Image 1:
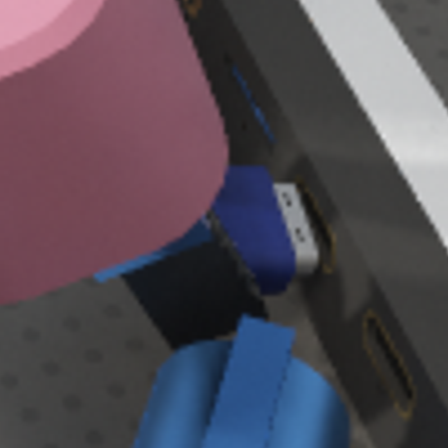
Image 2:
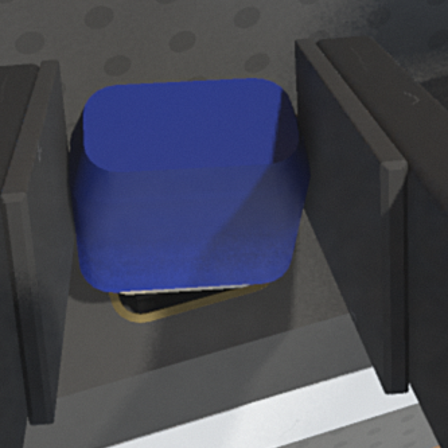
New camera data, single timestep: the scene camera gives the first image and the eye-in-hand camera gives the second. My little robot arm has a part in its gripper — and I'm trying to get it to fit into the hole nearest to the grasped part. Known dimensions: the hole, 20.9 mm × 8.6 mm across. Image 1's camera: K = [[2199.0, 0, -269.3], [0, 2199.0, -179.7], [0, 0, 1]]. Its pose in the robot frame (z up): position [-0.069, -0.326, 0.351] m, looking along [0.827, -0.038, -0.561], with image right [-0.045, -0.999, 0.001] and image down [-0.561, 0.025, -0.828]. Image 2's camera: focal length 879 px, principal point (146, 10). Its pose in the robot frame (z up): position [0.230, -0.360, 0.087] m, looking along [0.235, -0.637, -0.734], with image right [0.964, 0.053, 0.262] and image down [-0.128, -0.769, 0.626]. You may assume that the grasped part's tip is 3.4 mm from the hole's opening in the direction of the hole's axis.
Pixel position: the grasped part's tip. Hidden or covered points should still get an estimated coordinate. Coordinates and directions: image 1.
(301, 228)
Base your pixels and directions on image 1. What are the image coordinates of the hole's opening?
(313, 224)
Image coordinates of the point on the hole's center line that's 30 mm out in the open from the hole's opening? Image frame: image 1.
(176, 240)
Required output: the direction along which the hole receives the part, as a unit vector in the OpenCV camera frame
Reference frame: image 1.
[0.99, -0.09, 0.13]
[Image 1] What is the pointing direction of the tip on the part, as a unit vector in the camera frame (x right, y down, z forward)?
[0.99, 0.00, 0.16]
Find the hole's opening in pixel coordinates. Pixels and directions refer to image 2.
(191, 271)
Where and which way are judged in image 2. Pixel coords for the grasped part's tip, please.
(182, 263)
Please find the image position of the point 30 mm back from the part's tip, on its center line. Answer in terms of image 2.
(189, 128)
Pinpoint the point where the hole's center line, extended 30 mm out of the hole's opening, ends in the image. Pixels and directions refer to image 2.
(184, 125)
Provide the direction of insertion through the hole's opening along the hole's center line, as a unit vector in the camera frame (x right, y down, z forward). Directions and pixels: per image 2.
[0.06, 0.75, 0.66]
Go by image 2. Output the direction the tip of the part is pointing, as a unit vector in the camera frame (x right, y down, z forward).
[0.00, 0.70, 0.72]
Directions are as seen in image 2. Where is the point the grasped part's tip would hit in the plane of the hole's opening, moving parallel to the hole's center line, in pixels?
(183, 277)
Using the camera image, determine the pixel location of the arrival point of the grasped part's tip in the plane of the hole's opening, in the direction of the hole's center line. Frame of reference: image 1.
(316, 226)
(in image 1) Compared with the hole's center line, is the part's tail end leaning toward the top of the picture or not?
yes
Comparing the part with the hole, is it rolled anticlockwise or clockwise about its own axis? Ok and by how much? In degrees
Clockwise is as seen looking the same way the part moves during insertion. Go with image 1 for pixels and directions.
clockwise, 12 deg
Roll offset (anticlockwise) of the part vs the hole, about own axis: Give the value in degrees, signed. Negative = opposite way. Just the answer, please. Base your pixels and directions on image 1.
-12
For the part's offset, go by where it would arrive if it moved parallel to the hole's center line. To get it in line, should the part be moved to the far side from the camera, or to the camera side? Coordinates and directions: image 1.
To the far side from the camera, 1 mm.
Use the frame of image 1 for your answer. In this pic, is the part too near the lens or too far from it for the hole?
Too near
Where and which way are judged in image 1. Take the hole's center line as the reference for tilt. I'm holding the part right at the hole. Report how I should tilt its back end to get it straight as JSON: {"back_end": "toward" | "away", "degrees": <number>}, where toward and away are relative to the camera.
{"back_end": "away", "degrees": 2}
